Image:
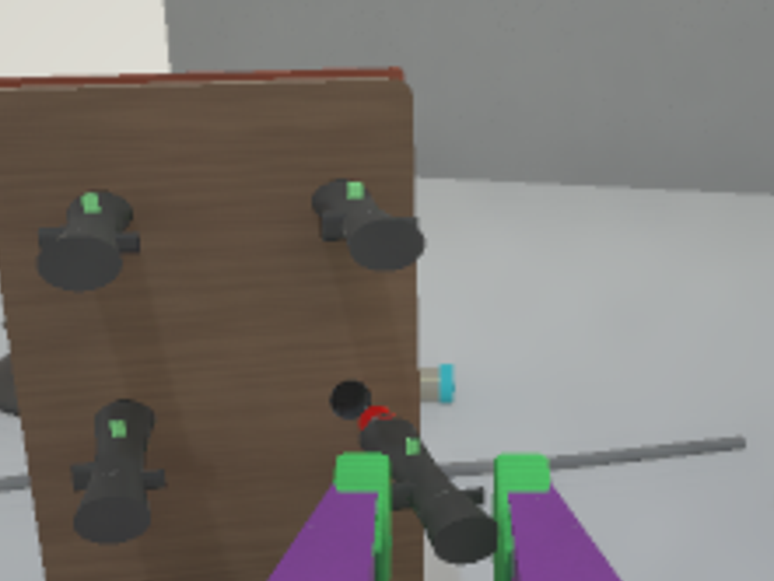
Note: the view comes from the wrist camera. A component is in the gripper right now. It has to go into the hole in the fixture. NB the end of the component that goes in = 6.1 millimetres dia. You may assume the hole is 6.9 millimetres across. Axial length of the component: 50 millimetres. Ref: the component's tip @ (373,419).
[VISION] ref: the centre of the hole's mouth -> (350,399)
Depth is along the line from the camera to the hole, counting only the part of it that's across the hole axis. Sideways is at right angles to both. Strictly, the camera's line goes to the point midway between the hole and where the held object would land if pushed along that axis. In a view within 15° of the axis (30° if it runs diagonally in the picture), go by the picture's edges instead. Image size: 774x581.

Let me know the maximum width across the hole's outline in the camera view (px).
39

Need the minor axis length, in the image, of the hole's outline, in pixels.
37

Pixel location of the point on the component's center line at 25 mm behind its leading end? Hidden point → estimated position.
(414,471)

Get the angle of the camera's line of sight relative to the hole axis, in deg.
20

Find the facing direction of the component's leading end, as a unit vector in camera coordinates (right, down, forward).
[-0.30, -0.31, 0.90]

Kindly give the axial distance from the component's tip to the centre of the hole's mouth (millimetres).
2.6

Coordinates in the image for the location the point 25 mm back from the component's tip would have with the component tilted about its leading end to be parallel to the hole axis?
(401,472)

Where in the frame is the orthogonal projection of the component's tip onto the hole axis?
(353,404)

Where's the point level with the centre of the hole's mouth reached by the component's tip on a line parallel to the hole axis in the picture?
(371,414)

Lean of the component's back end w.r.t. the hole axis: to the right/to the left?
Right

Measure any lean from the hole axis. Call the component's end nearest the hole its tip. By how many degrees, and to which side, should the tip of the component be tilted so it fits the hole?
4° to the right

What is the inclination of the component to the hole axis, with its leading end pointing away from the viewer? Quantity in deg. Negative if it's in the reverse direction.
-2

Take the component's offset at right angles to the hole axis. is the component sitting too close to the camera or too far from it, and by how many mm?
too far from the camera, 4.2 mm

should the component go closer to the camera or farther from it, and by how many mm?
closer to the camera, 4.2 mm

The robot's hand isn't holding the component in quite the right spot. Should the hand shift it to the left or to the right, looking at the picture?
It should shift it to the left.

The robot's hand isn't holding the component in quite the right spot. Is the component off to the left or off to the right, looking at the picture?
It's off to the right.

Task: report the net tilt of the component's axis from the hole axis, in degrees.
5
